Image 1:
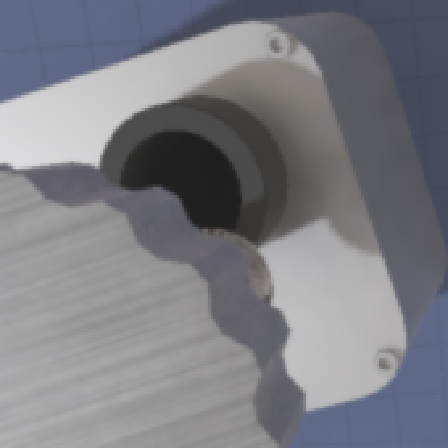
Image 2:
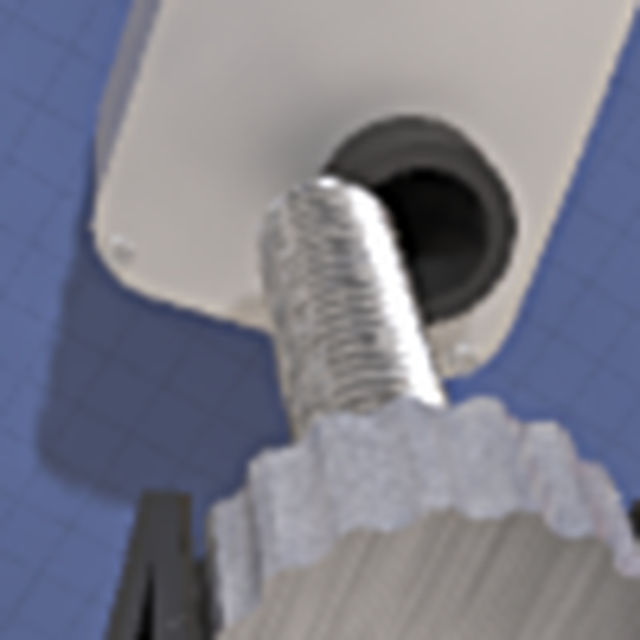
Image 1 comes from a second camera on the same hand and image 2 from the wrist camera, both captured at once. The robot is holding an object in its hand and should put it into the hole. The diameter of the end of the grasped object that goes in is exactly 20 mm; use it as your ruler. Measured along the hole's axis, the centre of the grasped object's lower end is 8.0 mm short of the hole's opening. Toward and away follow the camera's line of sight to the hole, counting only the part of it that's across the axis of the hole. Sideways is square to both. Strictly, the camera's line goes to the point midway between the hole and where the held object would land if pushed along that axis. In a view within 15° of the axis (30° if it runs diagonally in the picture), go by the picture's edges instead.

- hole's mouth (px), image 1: [180, 193]
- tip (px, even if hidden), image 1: [216, 287]
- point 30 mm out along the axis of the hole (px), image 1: [111, 230]
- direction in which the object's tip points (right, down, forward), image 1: [0.00, -0.24, 0.97]
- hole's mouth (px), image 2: [421, 234]
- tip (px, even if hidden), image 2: [323, 240]
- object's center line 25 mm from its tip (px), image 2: [346, 327]
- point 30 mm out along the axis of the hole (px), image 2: [459, 303]
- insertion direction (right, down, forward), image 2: [0.06, -0.39, 0.92]
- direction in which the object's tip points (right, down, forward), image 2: [0.04, -0.53, 0.85]
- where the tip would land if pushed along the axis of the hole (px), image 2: [317, 223]
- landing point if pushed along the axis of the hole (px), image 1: [231, 275]
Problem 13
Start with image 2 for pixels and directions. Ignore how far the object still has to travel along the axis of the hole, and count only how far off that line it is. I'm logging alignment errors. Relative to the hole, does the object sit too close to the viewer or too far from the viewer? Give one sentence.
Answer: It sits too close to the viewer.
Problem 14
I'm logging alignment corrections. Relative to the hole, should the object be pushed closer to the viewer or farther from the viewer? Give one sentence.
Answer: It should be pushed farther from the viewer.
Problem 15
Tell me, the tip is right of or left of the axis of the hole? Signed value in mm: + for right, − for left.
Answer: -13.6
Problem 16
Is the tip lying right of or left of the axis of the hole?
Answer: left
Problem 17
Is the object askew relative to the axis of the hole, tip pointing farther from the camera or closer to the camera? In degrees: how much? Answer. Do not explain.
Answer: 9 degrees closer
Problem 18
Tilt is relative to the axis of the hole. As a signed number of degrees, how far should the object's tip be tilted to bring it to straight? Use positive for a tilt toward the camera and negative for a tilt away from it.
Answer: -9°
